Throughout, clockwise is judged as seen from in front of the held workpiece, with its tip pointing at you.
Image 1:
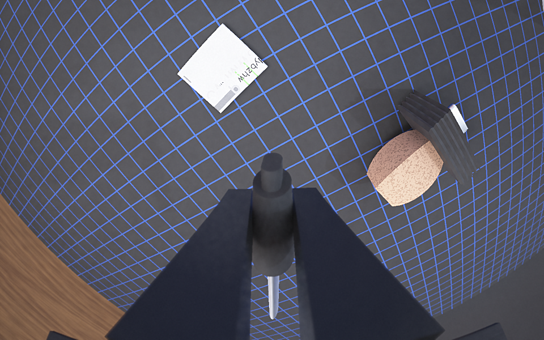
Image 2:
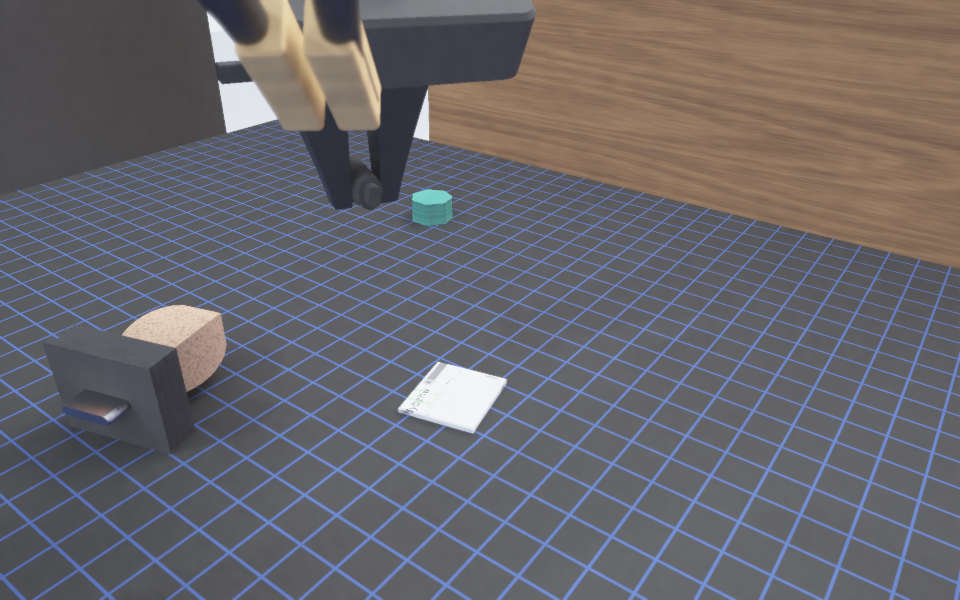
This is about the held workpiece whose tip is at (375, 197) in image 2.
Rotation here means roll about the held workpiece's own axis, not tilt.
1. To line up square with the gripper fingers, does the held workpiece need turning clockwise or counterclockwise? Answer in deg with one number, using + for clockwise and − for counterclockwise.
-8
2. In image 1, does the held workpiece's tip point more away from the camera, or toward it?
toward
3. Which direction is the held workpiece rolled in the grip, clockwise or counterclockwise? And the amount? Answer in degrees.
clockwise, 8°
